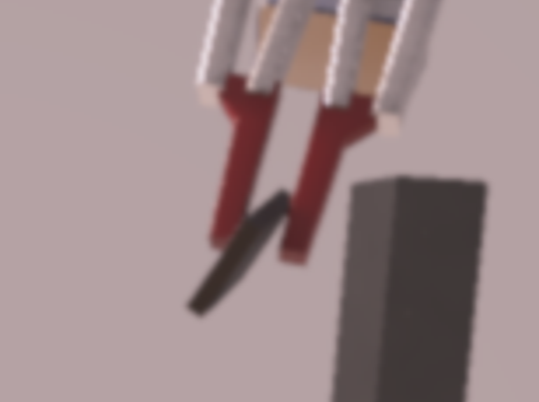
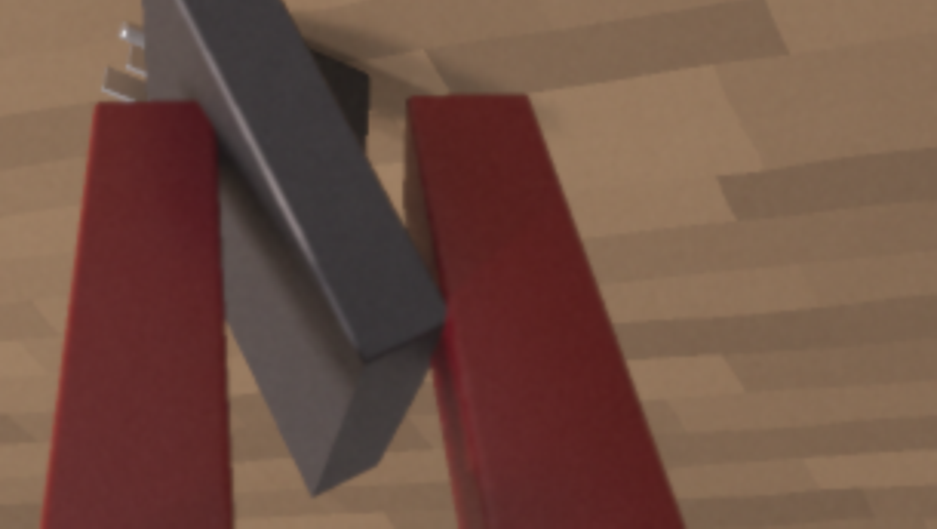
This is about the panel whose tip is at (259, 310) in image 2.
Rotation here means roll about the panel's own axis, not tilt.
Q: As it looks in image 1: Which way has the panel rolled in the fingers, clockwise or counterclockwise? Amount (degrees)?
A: 24° clockwise

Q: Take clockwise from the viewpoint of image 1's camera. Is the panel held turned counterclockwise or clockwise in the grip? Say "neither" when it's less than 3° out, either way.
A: clockwise

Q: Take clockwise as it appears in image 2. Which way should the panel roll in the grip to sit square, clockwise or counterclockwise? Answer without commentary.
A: clockwise

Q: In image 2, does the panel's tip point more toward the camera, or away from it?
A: away

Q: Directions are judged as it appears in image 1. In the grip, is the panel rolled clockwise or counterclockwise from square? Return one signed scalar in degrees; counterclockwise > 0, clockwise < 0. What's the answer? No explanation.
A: -24
